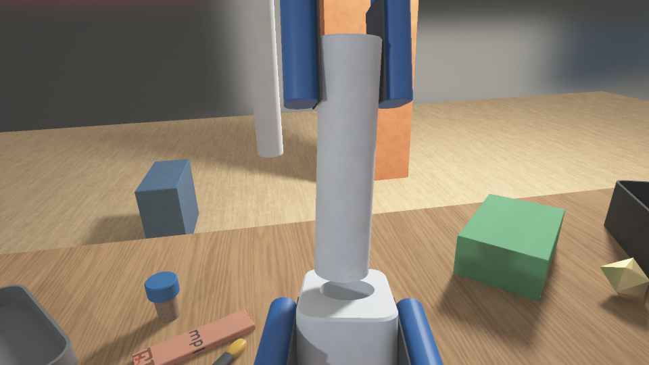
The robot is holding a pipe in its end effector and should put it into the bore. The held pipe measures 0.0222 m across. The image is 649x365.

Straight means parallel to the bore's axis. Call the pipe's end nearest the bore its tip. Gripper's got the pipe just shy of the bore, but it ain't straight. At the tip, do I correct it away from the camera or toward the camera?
Toward

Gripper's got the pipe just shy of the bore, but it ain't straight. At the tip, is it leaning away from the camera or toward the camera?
Away

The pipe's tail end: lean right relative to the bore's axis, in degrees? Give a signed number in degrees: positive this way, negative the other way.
2

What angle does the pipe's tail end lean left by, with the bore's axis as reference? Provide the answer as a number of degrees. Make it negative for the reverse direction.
-2

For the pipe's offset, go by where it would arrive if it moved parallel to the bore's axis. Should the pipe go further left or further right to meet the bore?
right

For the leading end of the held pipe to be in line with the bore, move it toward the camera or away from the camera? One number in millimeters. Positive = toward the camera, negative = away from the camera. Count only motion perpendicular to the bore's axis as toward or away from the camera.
-0.4
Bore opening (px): (347, 288)
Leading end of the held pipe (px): (341, 269)
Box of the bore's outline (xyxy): [319, 279, 374, 300]
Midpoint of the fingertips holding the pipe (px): (347, 104)
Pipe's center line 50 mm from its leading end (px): (346, 148)
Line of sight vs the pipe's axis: 64°
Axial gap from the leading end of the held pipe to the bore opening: 8.2 mm
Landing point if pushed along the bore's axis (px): (341, 289)
